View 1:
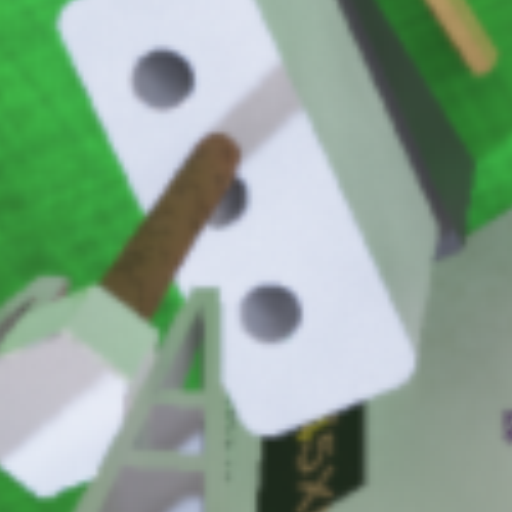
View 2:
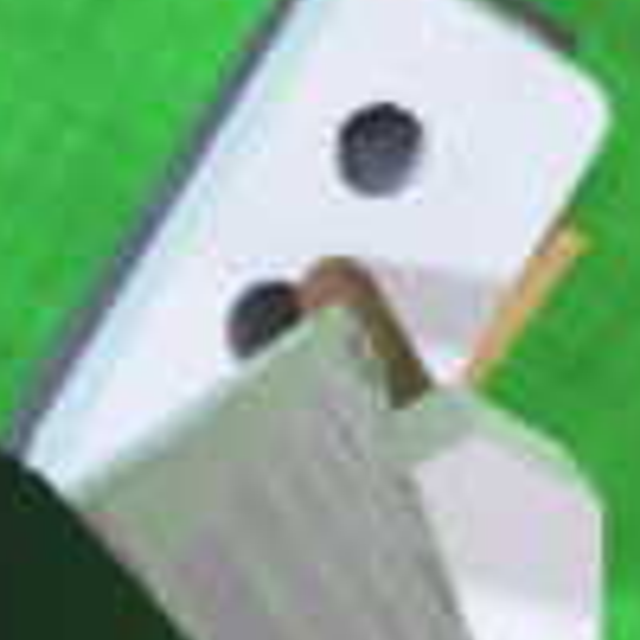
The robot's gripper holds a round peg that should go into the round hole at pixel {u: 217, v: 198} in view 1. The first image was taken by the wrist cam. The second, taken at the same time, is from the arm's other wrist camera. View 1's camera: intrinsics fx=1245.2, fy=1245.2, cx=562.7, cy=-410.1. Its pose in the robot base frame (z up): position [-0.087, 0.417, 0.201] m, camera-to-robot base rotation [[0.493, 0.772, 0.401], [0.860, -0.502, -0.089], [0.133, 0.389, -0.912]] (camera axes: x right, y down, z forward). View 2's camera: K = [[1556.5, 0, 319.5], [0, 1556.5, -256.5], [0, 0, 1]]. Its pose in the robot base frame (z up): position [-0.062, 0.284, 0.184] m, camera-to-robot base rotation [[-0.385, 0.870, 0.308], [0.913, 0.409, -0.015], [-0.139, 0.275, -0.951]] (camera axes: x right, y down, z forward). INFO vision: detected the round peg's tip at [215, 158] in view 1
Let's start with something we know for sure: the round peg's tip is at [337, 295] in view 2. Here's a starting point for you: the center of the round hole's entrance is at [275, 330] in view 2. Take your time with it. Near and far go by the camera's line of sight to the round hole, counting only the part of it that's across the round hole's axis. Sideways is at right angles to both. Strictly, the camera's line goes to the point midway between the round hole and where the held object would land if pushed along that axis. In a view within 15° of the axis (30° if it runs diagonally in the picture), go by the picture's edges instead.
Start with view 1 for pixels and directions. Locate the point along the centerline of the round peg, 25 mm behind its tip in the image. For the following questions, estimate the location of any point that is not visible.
[166, 236]
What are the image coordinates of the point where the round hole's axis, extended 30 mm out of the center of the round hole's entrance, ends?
[155, 320]
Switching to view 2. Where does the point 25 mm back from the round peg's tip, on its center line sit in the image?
[376, 375]
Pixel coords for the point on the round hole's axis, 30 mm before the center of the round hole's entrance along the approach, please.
[282, 456]
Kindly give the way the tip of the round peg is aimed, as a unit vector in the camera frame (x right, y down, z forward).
[-0.13, 0.07, 0.99]
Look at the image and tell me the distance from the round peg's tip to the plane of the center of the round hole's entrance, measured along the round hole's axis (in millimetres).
2
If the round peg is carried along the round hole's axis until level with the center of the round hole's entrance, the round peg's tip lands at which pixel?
[336, 290]
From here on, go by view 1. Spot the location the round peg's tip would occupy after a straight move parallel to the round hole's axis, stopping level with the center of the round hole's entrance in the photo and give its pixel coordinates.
[218, 153]
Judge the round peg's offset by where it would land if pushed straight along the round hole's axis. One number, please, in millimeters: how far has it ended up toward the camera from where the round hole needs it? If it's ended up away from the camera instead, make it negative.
+7 mm
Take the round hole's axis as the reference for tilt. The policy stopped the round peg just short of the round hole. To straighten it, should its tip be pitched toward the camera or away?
Its tip should be pitched toward the camera.
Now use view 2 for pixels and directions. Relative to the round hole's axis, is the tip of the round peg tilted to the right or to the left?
Left
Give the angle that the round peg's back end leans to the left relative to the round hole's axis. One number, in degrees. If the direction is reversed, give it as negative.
-5
